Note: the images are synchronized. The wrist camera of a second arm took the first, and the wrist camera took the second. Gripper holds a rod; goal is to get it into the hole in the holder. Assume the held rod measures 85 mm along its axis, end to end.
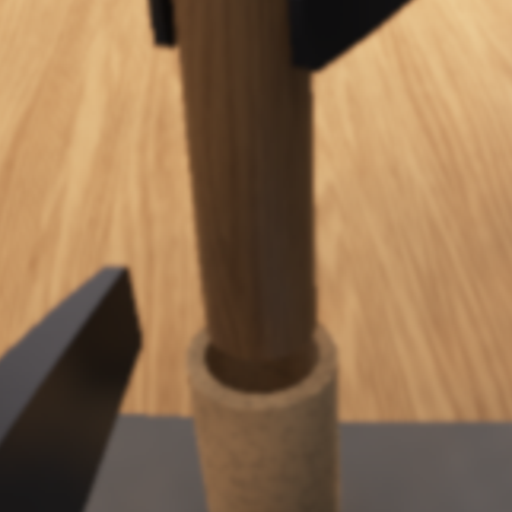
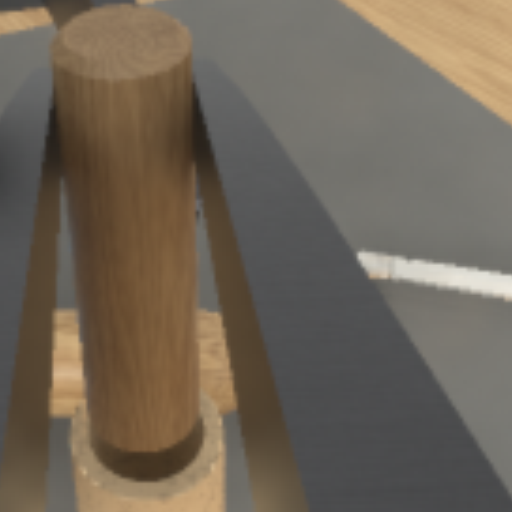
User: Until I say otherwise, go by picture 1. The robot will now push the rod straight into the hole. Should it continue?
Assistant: Yes. It's lined up and straight, so push it straight in.

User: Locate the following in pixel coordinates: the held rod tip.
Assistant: (262, 329)

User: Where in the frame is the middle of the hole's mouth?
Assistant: (261, 353)

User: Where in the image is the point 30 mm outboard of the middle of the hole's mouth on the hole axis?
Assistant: (252, 230)

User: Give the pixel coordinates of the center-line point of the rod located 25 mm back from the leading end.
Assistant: (254, 224)

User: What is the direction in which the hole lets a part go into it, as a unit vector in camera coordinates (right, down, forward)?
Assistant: [-0.03, 0.84, 0.55]

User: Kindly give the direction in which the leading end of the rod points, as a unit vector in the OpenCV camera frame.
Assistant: [-0.03, 0.84, 0.55]

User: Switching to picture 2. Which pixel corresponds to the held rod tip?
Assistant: (143, 409)

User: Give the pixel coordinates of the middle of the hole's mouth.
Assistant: (146, 429)

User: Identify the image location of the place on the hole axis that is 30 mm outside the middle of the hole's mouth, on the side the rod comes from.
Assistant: (139, 318)

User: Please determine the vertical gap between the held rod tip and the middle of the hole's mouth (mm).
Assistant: 6.2 mm

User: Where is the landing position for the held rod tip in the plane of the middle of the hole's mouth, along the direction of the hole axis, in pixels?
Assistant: (144, 430)

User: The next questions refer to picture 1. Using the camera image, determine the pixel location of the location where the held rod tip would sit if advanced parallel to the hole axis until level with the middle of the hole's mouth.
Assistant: (263, 352)
